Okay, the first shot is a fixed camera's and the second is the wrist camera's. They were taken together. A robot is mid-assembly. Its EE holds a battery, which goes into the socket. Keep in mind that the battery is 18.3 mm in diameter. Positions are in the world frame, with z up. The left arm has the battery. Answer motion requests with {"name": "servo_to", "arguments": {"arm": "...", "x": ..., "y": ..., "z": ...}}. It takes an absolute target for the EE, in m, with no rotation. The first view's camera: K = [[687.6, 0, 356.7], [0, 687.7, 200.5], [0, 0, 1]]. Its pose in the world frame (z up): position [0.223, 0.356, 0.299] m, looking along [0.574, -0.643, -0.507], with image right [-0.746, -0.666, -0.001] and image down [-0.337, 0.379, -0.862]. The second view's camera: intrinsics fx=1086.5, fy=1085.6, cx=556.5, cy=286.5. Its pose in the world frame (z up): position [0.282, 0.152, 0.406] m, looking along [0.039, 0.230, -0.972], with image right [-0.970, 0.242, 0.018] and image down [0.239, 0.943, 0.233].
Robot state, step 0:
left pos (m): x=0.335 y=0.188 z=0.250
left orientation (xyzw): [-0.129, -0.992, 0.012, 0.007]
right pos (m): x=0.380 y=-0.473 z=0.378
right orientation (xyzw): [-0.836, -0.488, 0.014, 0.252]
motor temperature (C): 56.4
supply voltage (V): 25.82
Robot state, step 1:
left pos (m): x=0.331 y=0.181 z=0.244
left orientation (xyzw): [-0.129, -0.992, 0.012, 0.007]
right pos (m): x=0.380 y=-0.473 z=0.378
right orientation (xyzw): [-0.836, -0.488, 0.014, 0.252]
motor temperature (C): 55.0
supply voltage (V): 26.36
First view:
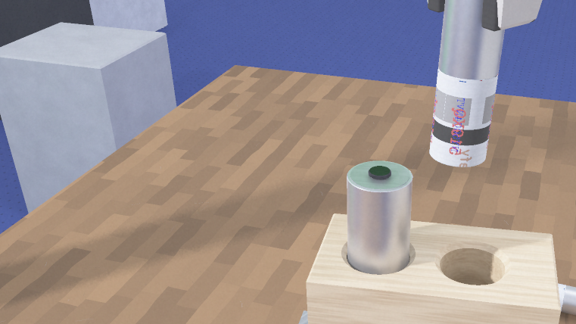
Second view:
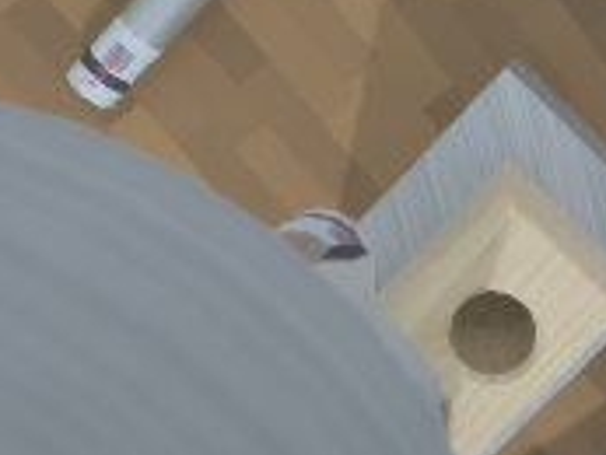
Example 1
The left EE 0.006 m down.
{"name": "servo_to", "arguments": {"arm": "left", "x": 0.331, "y": 0.181, "z": 0.238}}
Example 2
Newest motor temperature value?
55.0 C
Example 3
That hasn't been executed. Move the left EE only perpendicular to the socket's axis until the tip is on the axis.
{"name": "servo_to", "arguments": {"arm": "left", "x": 0.305, "y": 0.209, "z": 0.244}}
